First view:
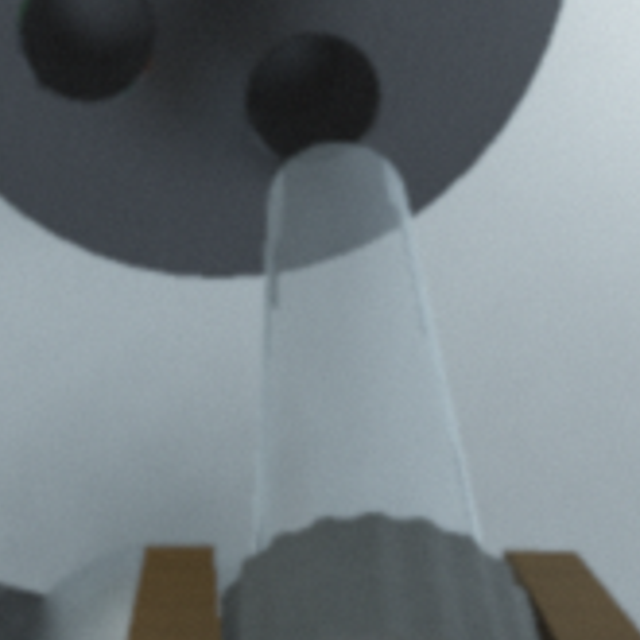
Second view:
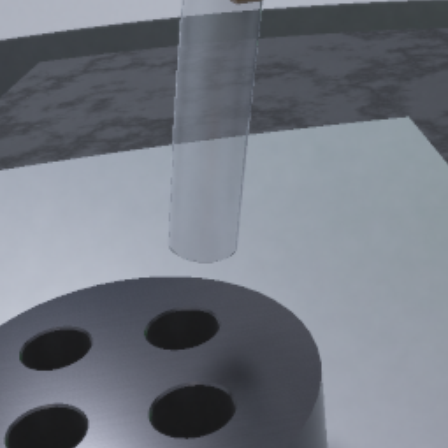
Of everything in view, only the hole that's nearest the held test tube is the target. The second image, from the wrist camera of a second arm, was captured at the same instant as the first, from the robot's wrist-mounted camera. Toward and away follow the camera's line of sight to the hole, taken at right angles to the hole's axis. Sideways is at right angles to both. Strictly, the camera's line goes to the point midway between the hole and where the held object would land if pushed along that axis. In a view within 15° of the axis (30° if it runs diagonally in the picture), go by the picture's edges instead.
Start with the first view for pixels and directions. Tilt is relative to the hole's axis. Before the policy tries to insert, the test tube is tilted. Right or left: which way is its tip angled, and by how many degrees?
Right, 10.3 degrees

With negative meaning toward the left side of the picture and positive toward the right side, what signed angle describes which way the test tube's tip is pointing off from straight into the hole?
+10.3°

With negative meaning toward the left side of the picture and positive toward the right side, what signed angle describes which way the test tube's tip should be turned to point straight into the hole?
-10.3°

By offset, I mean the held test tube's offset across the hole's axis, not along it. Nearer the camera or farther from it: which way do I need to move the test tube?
Nearer the camera.

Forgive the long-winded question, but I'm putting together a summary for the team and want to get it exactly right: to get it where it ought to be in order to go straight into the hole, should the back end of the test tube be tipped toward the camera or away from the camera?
Toward

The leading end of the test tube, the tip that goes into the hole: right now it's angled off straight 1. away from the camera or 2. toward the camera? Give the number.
2
